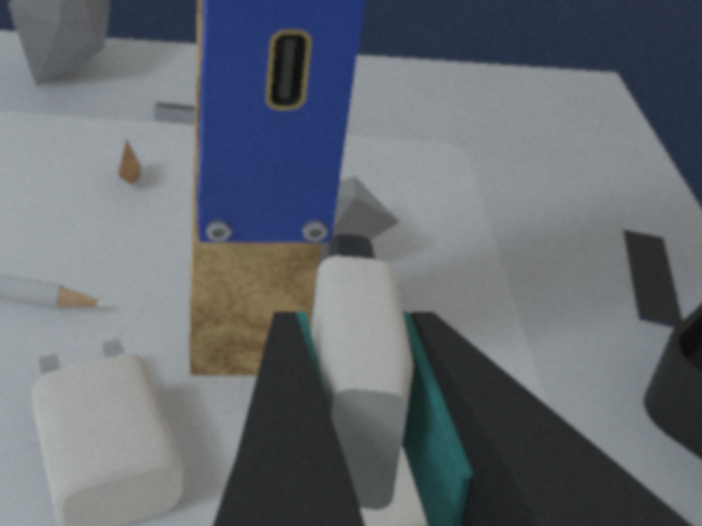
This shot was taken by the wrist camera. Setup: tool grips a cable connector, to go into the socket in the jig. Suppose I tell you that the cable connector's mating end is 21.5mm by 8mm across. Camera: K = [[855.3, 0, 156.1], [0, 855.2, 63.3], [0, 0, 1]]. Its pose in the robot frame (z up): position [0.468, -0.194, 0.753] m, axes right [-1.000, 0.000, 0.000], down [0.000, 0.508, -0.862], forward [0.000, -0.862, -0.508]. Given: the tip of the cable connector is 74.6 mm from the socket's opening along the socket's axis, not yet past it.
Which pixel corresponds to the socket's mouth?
(288, 70)
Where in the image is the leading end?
(346, 284)
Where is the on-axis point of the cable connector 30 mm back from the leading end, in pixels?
(358, 404)
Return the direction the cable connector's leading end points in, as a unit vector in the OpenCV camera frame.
[0.14, -0.36, 0.92]
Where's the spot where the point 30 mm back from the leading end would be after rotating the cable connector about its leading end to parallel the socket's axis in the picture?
(383, 428)
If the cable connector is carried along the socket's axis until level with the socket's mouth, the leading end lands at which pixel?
(290, 72)
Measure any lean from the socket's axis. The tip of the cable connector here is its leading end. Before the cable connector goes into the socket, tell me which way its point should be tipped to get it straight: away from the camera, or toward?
Toward
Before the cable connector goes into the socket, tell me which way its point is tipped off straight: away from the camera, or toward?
Away
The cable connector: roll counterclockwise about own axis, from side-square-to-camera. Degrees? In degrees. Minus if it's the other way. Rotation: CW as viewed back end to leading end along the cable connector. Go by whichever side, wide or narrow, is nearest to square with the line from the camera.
-10
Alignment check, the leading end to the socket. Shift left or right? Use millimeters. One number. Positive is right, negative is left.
-0.5
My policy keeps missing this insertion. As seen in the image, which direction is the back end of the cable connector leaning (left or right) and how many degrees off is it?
Left, 5 degrees
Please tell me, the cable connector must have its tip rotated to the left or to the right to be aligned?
To the left.
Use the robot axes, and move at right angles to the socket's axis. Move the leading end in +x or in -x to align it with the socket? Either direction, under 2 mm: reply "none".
none
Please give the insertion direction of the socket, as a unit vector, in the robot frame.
[0.00, -1.00, 0.00]
